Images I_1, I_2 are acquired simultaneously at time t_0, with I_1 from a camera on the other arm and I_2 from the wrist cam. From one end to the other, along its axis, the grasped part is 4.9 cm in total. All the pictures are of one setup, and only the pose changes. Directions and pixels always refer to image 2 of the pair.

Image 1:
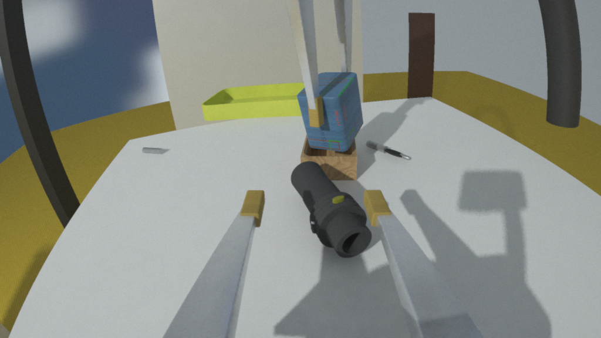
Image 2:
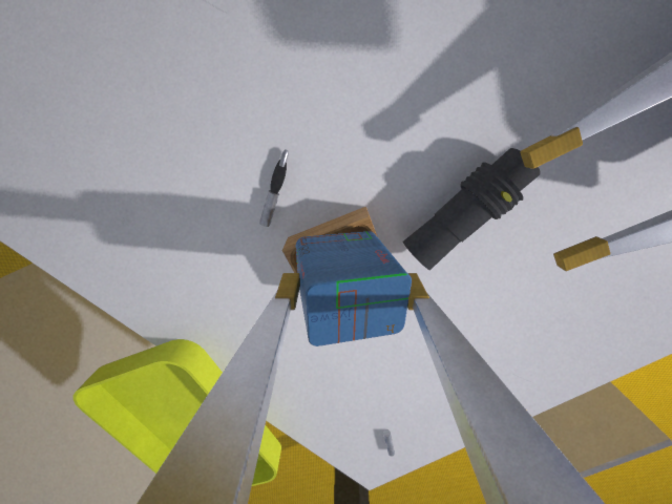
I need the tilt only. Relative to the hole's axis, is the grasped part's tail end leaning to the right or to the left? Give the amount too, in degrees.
right, 12.9°
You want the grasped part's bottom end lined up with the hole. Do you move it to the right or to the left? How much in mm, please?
right, 1.3 mm
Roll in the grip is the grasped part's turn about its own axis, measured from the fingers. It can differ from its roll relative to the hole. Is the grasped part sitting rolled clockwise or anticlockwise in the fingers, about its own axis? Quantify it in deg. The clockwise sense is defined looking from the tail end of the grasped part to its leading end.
clockwise, 0.3°
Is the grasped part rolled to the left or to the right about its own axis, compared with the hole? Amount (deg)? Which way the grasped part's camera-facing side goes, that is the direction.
right, 22.7°
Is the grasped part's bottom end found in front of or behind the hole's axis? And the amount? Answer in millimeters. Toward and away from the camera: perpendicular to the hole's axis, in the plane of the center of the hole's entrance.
in front, 7.3 mm
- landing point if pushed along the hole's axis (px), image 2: (336, 254)
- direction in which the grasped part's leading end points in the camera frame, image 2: [-0.21, -0.45, 0.87]

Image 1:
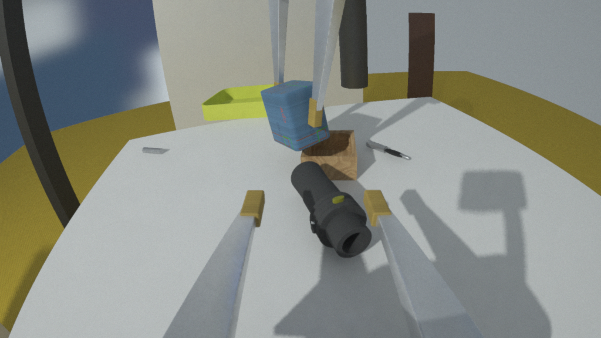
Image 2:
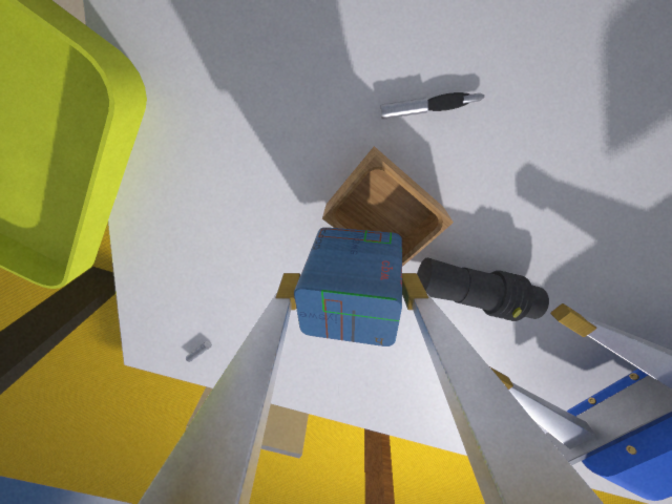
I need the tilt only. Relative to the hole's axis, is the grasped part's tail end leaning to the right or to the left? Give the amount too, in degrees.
left, 6.6°
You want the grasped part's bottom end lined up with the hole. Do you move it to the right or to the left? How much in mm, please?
right, 17.9 mm
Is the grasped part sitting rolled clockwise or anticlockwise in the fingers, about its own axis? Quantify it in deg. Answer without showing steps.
anticlockwise, 1.1°
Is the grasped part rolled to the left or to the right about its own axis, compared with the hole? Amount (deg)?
left, 38.1°
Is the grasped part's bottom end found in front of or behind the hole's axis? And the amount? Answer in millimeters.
behind, 18.5 mm
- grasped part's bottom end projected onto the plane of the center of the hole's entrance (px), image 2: (358, 250)
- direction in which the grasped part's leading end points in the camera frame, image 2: [0.18, -0.62, 0.76]

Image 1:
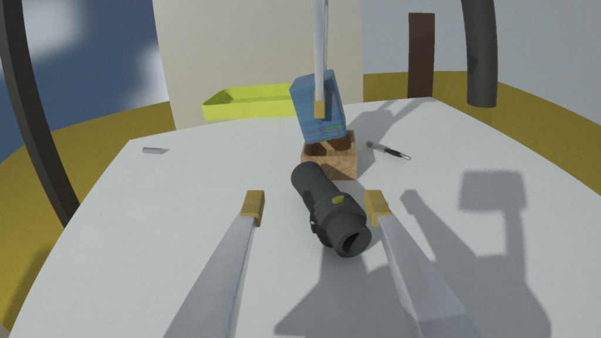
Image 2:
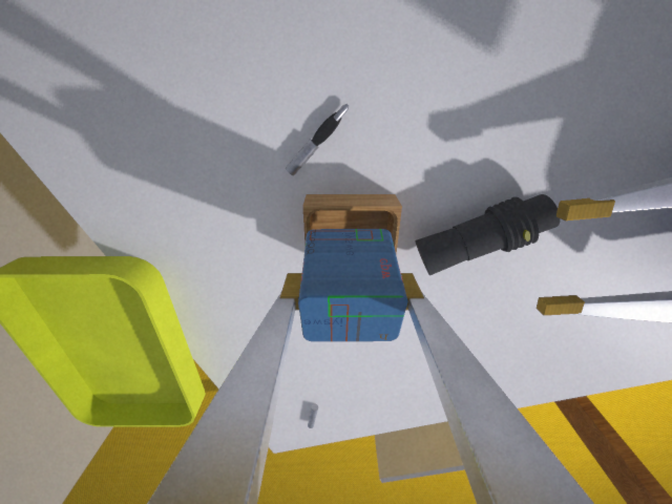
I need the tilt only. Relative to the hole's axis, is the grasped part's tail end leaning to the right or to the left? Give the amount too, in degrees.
left, 1.0°
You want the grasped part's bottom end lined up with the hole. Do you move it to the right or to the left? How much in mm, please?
right, 2.7 mm
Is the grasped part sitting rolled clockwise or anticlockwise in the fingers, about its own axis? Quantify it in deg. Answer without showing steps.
0.0°
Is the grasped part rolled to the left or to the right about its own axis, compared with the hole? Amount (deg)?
0.0°
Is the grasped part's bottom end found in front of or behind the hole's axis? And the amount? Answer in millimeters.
behind, 2.1 mm
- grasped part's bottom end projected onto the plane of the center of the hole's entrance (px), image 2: (347, 244)
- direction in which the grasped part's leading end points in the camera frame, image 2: [-0.01, -0.66, 0.75]

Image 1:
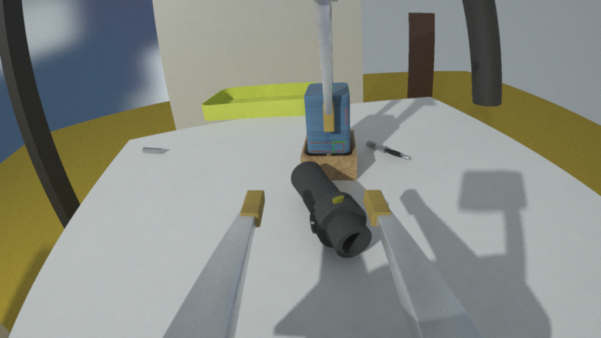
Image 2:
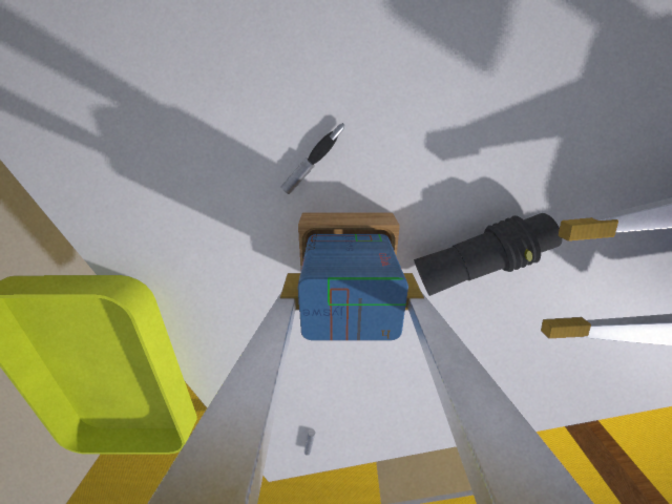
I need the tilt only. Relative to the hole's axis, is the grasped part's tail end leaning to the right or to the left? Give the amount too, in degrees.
0.0°
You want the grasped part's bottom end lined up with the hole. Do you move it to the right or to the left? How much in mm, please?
0.0 mm
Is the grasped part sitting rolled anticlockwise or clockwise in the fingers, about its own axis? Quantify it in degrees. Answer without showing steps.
0.0°
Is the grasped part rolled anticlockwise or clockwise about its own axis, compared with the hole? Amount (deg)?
0.0°
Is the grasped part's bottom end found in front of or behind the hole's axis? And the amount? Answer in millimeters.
0.0 mm
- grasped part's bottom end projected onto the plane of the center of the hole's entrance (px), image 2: (348, 260)
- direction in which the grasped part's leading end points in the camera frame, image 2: [0.00, -0.44, 0.90]
